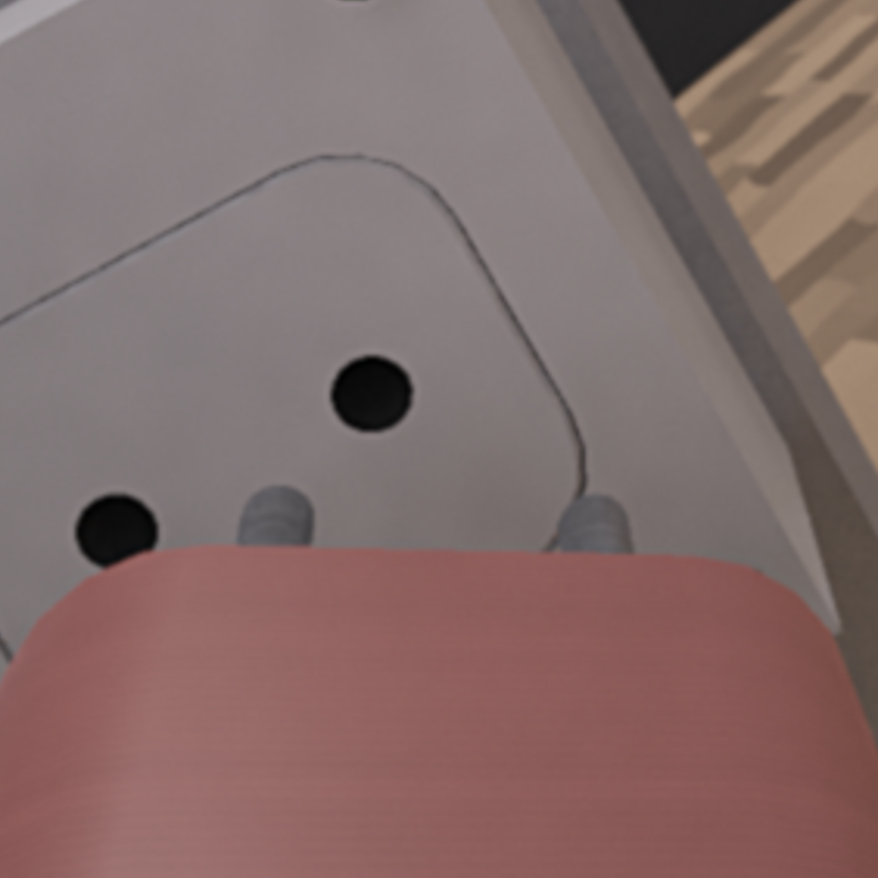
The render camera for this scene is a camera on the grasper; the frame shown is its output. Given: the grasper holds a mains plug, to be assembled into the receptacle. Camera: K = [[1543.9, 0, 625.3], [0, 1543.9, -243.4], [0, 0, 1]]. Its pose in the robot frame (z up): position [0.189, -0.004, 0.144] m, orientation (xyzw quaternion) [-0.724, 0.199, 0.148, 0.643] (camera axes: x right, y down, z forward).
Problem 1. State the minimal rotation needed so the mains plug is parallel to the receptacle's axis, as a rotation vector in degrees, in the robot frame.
[0, 0, -3]
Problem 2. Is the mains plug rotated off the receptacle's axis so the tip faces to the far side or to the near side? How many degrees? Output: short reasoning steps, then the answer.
Tip at (437, 519)
20 mm back along its center line: (435, 758)
If it were straight, that would be at (412, 770)
The difference has a component of 15.4 px to the near side
At about 19.39 px/mm, that's 15.4 / 19.39 = 0.8 mm
Its rear end leans asin(0.8 / 20) = 2° that way, so its tip points to the far side
So: Far side, 2°
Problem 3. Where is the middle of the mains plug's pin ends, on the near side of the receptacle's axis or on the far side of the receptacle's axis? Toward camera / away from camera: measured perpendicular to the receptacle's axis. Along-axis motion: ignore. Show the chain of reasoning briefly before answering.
Tip at (437, 519), receptacle at (244, 463)
Gap along the axis ≈ 8.1 mm
Pushed straight in, it lands at (444, 444)
Its miss has a component of 51.8 px to the near side
Scale that way ≈ 14.41 px/mm
Offset = 51.8 / 14.41 = 3.6 mm
So: Near side
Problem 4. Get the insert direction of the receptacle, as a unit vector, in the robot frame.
[0.04, 1.00, 0.00]
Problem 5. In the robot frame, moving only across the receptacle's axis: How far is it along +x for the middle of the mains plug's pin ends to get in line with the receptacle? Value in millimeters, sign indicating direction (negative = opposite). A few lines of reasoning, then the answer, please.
Move right ≈ -12.6 mm, along [0.76, -0.03, -0.65]
Move to the far side ≈ 3.6 mm, along [-0.65, 0.03, -0.76]
x: -12.6 × 0.76 + 3.6 × -0.65 = -11.9 mm
So: -11.9
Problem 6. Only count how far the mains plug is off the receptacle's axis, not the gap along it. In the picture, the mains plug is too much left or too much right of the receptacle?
Too much right
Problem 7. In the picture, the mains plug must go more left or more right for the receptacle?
More left
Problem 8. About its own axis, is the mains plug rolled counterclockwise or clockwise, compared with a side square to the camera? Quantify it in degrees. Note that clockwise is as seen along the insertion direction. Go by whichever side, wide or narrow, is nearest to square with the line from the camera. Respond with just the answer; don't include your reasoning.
Clockwise, 4°
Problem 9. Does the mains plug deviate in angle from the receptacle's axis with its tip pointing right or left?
Left
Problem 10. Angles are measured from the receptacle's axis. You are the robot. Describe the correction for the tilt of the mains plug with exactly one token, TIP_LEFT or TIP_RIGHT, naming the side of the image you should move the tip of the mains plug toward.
TIP_RIGHT
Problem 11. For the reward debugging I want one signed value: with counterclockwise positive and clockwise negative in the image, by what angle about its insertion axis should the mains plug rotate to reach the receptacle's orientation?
34°
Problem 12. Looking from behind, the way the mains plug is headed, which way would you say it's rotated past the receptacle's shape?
Clockwise.
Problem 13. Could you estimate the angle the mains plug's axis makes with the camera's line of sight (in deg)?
31°
